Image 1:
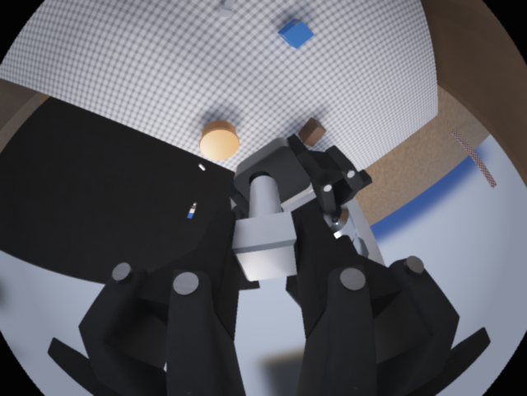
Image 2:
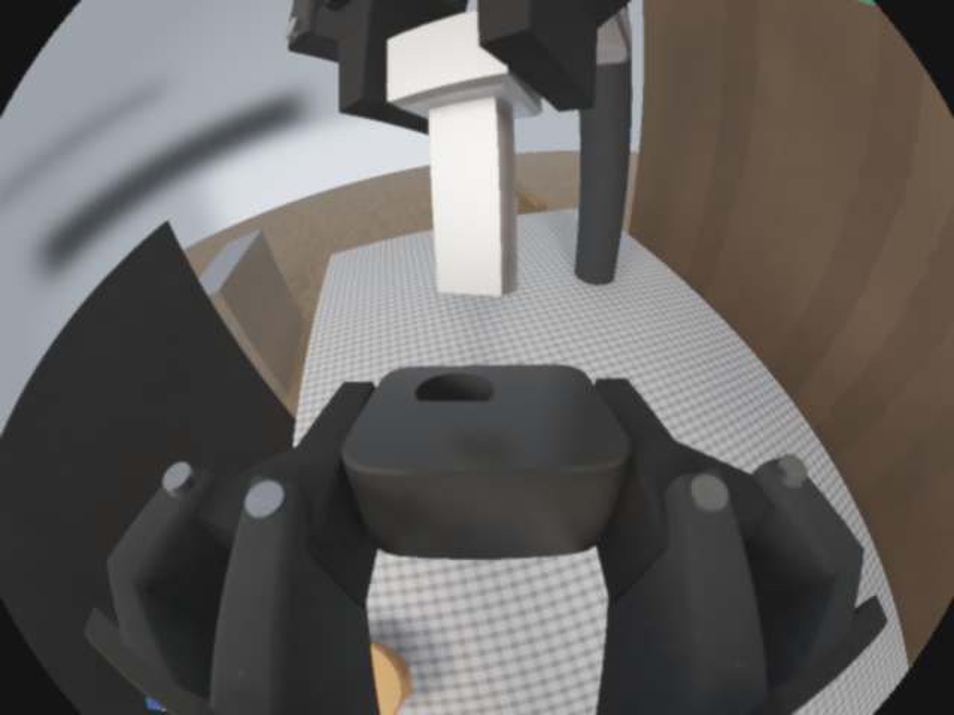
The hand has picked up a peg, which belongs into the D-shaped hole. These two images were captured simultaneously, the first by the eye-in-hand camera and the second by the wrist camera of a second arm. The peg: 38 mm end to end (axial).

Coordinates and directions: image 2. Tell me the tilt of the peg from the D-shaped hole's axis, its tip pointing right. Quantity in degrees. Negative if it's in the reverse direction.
1
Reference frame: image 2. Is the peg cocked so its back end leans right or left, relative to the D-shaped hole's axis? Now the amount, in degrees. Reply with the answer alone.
left, 1°
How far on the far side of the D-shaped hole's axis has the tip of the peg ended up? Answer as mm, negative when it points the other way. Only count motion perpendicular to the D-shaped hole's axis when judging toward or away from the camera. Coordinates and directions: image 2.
3.2
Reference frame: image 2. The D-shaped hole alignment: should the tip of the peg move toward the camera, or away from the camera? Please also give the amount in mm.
toward, 3.2 mm
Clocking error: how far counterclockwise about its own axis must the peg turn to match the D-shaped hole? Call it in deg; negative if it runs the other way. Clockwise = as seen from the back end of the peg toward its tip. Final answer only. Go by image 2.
24
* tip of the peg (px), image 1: x=263, y=187
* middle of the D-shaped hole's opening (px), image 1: x=260, y=181
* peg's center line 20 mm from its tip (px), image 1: x=266, y=220
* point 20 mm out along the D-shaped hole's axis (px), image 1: x=261, y=205
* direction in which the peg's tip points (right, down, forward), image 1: [-0.04, -0.58, 0.81]
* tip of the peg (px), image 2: x=478, y=289
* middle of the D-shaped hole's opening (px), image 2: x=454, y=389
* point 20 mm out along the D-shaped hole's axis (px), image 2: x=448, y=249
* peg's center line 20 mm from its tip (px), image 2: x=472, y=147
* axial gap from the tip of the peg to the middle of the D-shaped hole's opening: 14.1 mm
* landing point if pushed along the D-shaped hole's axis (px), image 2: x=479, y=379
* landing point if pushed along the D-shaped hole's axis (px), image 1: x=262, y=172
